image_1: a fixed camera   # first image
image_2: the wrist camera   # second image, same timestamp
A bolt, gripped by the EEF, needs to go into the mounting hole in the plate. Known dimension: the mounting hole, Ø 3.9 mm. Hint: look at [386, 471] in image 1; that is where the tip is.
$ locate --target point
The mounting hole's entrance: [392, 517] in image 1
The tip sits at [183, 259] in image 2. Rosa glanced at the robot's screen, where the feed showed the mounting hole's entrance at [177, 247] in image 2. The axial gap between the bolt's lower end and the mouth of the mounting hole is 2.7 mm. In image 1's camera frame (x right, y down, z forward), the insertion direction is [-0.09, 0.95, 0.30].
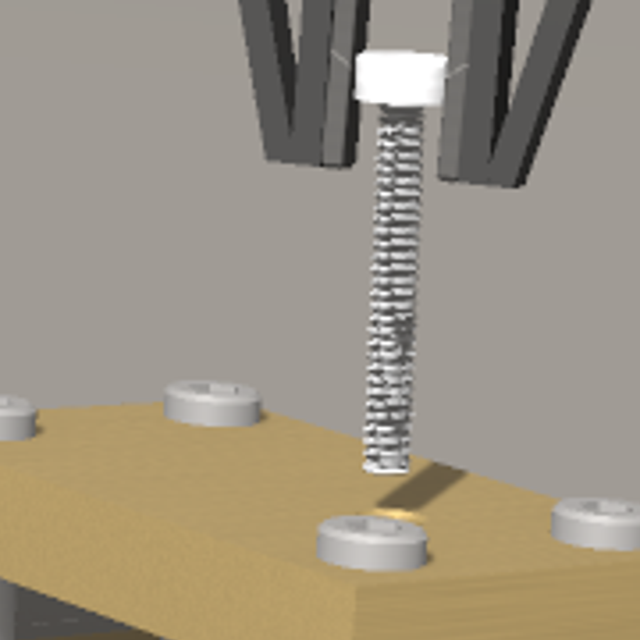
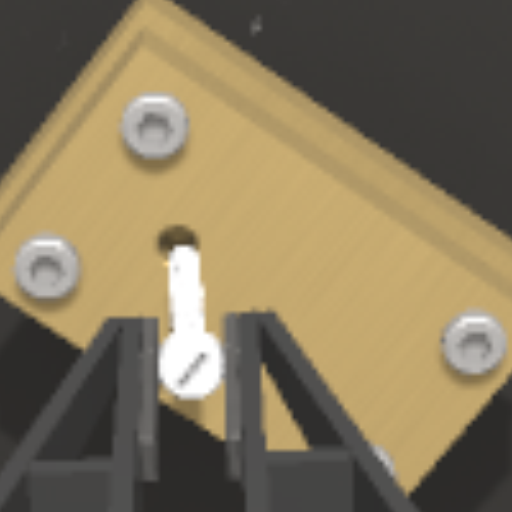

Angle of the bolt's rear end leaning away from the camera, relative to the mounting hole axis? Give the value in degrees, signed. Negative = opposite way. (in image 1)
1.3
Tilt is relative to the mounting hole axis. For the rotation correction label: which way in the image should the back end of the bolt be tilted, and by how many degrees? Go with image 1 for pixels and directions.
Right, 1.9°
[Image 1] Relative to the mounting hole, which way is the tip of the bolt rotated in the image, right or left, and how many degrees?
Right, 1.9 degrees
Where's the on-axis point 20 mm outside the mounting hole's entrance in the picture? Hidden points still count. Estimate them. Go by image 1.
[417, 183]
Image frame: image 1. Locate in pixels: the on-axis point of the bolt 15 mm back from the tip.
[397, 220]
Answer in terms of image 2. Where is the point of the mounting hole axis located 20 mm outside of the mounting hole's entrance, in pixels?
[175, 331]
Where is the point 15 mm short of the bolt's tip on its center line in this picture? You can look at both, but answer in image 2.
[188, 324]
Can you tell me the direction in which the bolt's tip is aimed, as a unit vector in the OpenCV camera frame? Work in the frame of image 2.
[-0.06, -0.28, 0.96]
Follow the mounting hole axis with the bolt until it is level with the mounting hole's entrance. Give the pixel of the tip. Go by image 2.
[183, 248]
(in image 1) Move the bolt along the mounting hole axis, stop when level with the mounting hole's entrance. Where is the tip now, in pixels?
[383, 515]
